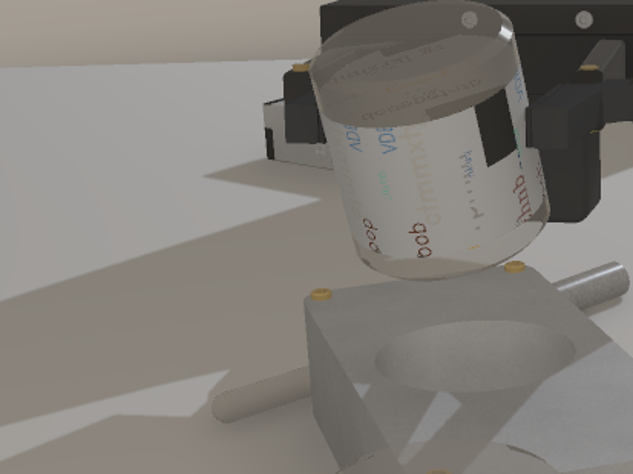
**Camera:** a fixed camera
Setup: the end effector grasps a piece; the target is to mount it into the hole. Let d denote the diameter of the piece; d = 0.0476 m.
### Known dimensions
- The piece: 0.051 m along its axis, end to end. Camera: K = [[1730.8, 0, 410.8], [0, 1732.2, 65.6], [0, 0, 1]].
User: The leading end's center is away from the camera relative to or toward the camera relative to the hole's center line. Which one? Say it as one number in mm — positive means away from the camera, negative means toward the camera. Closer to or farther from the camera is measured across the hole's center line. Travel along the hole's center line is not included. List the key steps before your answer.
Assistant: Leading end at [453, 231], hole at [474, 354]
Gap along the axis ≈ 36.6 mm
Pushed straight in, it lands at [463, 377]
Its miss has a component of 22.0 px toward the camera
Scale that way ≈ 1.45 px/mm
Offset = 22.0 / 1.45 = 15.2 mm
Answer: -15.2
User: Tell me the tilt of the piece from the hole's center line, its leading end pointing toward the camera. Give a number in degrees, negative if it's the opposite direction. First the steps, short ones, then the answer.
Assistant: If it were straight, the piece would be seen about 74° from end-on
It's seen about 61° from end-on
Its tail end leans 74 - 61 = 13° toward the camera, so its leading end points away from the camera
Answer: -13
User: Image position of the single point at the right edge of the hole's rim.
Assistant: [575, 347]
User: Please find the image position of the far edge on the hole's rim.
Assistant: [472, 320]
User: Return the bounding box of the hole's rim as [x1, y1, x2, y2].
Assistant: [375, 320, 575, 392]
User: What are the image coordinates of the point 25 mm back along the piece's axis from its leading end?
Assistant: [431, 139]
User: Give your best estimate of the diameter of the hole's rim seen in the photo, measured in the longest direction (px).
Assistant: 201 px
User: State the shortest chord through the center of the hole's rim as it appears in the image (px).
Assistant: 71 px
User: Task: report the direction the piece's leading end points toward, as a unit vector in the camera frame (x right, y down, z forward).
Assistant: [0.21, 0.90, 0.39]
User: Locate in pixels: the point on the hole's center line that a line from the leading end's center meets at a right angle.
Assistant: [465, 213]
